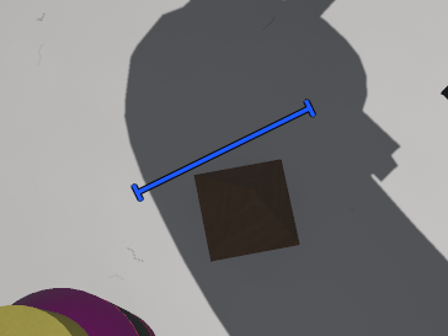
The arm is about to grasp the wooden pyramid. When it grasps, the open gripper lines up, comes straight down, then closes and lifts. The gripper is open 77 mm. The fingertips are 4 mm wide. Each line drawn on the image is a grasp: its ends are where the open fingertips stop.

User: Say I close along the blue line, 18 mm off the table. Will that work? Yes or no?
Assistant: No
